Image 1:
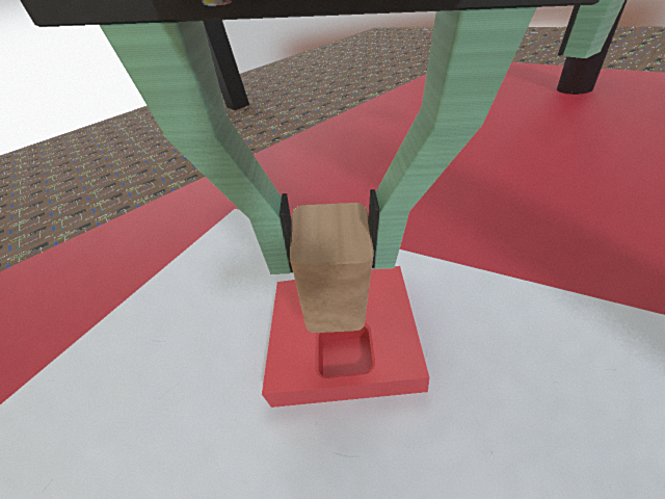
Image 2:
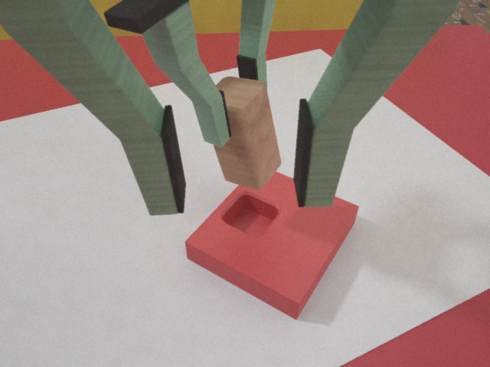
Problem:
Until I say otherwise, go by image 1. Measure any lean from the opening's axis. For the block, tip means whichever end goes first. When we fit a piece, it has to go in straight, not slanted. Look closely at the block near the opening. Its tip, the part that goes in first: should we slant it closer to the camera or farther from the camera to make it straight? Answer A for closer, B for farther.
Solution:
A

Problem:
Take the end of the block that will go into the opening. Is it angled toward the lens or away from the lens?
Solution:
Away from the lens

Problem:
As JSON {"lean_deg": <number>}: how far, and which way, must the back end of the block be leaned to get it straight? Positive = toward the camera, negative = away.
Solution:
{"lean_deg": -11}

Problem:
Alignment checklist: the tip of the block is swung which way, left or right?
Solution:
left

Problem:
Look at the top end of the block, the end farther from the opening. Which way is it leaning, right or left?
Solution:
Right

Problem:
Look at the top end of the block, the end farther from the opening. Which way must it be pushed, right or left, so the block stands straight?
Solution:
Left
